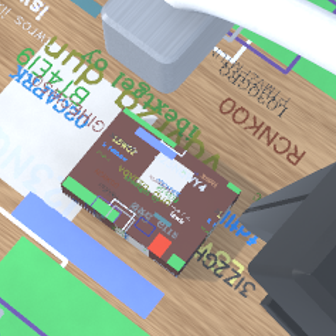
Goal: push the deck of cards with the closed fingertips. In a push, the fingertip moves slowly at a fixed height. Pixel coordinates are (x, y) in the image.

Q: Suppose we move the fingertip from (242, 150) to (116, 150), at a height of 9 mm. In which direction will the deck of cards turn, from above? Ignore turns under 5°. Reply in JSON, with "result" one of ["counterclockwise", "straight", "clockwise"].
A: {"result": "counterclockwise"}
